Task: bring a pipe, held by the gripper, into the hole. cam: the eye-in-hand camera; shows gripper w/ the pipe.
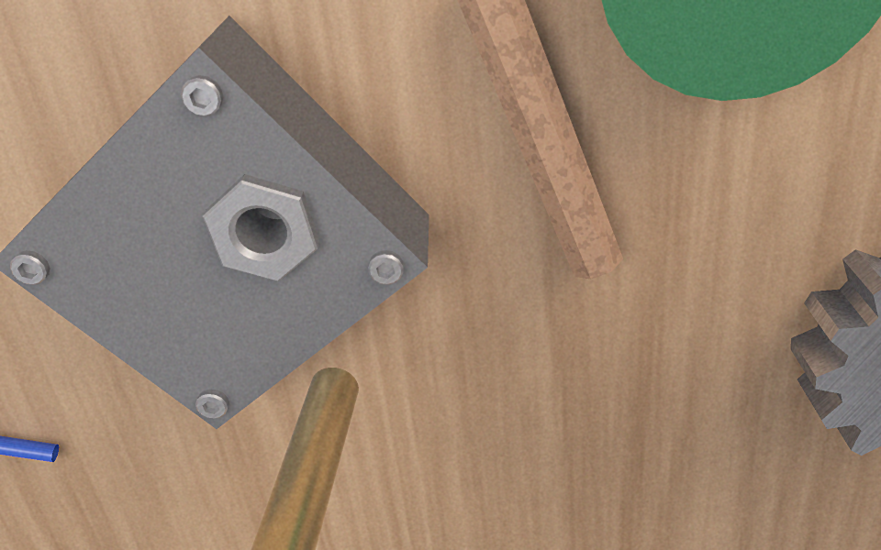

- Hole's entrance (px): (260, 233)
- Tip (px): (334, 386)
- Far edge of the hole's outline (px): (255, 255)
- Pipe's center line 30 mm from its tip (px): (294, 516)
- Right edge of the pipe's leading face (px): (357, 393)
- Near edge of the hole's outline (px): (265, 211)
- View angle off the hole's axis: 31°
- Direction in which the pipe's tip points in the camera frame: [0.08, -0.50, 0.86]
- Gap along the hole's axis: 16.2 mm
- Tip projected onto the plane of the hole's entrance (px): (344, 333)

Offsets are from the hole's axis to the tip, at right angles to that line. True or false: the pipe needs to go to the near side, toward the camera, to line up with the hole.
True

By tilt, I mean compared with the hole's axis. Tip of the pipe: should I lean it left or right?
Left.

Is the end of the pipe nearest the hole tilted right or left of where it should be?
right
